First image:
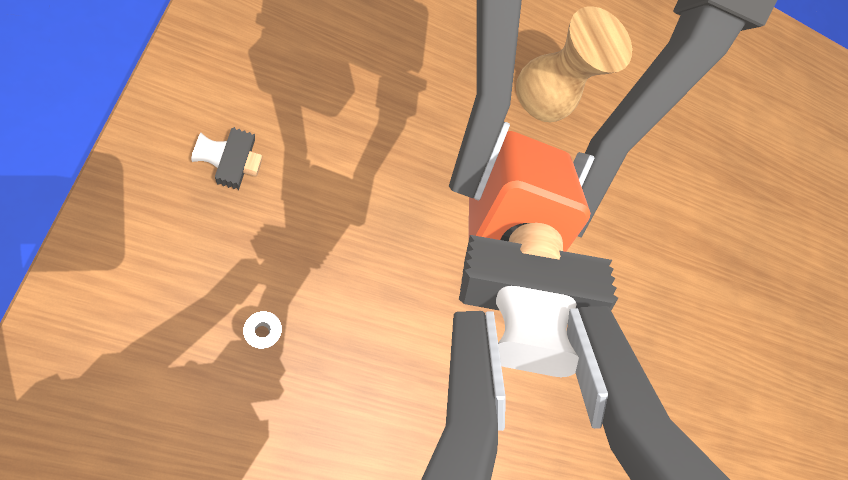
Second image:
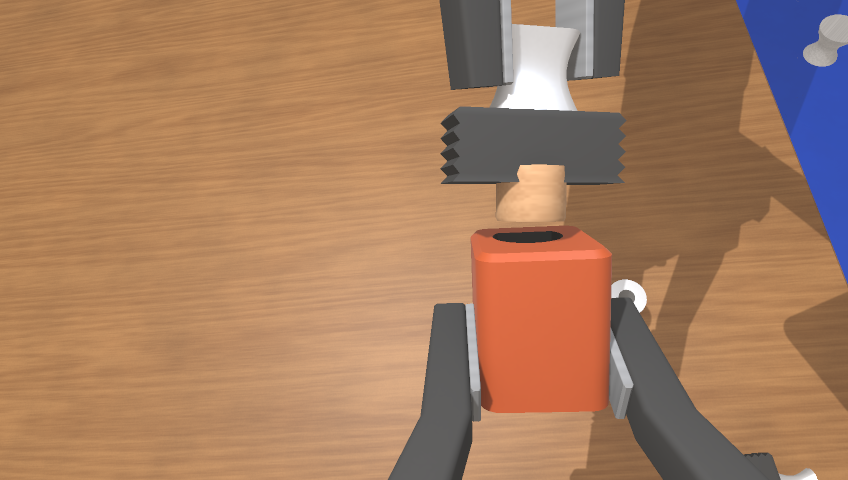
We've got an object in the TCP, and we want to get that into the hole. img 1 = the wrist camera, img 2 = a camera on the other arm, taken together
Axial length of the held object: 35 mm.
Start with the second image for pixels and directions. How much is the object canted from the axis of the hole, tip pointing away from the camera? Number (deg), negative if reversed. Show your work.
If it were straight, the object would be seen about 81° from end-on
It's seen about 88° from end-on
Its back end leans 88 - 81 = 7° away from the camera, so its tip points toward the camera
So: -7
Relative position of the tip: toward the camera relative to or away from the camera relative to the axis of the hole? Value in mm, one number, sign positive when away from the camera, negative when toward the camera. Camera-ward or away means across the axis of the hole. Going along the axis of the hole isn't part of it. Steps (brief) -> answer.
The second image: tip at [530, 220], hole at [527, 235]
The first image: tip at [535, 241], hole at [526, 244]
Let g be the gap along the axis, d the offset away from the second image's camera, and s the offset to the right in the second image
s ≈ 0.6 mm
In the second image it looks 2.9 mm out along the axis: 0.98 g + 0.19 d = 2.9
In the first image it looks 2.3 mm across the axis (right is positive): -0.67 d - 0.74 s = 2.3
Solving: g = 3.8 mm, d = -4.1 mm
So: -4.1
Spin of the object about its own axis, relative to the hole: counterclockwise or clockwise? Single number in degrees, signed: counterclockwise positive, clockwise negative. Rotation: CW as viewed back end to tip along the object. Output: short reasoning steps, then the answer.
Across its tip, its midline runs from [499, 221] to [560, 220]
Matched to the hole, that would run from [497, 220] to [563, 220]
So it's rolled about 14° counterclockwise
So: 14
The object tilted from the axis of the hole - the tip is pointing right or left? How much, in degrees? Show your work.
Tip at [530, 220]
30 mm back along its center line: [532, 60]
If it were straight, that would be at [528, 56]
The difference has a component of 4.1 px right
At about 5.58 px/mm, that's 4.1 / 5.58 = 0.7 mm
Its back end leans asin(0.7 / 30) = 1° that way, so its tip points left
So: Left, 1°
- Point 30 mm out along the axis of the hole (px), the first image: [538, 330]
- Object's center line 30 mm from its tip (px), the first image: [535, 340]
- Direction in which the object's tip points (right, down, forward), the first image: [0.16, -0.67, 0.72]
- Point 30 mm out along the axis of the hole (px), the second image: [525, 80]
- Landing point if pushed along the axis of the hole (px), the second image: [530, 239]
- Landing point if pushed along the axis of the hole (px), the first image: [533, 232]
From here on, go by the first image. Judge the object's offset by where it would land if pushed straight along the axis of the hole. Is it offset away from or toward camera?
Toward
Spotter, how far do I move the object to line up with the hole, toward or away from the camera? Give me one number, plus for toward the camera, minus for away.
-3.4 mm
